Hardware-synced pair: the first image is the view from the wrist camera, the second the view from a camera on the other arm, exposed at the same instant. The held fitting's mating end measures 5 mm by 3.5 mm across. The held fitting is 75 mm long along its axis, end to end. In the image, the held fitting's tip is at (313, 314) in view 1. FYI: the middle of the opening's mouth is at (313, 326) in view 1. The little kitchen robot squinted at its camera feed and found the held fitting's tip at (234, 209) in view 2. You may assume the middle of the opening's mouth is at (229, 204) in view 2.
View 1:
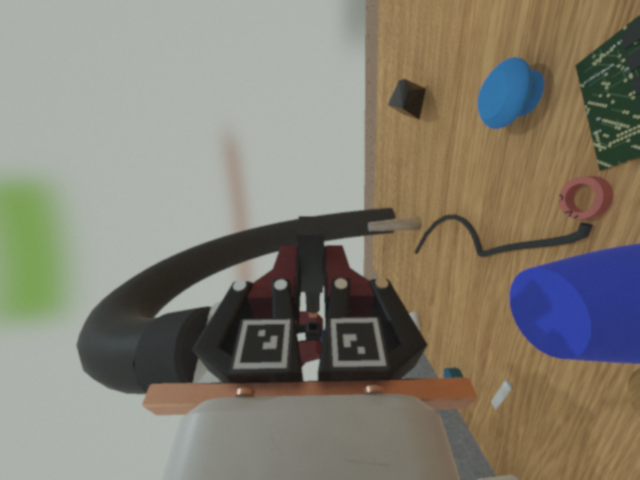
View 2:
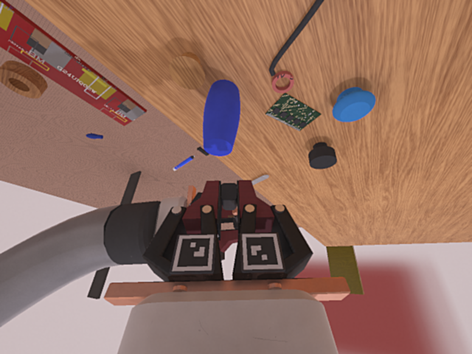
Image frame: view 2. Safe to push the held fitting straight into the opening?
No. Tilt the held fitting's back end 6° left, pivoting on its tip. Roll it 2° counterclockwise, as seen from its back end. Shift the held fitting 3 mm left. Then push it straight in.
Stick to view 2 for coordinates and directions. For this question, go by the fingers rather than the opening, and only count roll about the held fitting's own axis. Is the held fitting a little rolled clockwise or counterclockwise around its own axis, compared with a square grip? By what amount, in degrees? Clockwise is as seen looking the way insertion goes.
Hard to tell from this view: probably between 23° clockwise and 7° counterclockwise. I'd look again from closer, or from another side.
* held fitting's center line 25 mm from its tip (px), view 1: (312, 292)
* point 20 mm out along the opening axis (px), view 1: (312, 315)
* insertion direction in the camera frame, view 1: [0.00, 0.59, 0.81]
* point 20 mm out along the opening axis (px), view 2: (230, 213)
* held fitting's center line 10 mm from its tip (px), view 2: (235, 213)
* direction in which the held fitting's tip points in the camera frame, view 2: [-0.11, -0.45, -0.89]
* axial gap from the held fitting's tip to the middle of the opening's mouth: 12 mm
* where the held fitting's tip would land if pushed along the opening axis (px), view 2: (234, 204)
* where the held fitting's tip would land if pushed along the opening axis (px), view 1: (313, 321)
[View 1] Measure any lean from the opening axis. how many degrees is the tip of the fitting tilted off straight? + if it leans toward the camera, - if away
+6°
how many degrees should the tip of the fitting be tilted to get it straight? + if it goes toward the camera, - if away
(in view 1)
-6°
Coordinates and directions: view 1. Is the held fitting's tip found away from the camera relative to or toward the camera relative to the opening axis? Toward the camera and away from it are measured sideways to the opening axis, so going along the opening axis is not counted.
away
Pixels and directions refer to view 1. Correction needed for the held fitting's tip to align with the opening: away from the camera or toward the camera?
toward
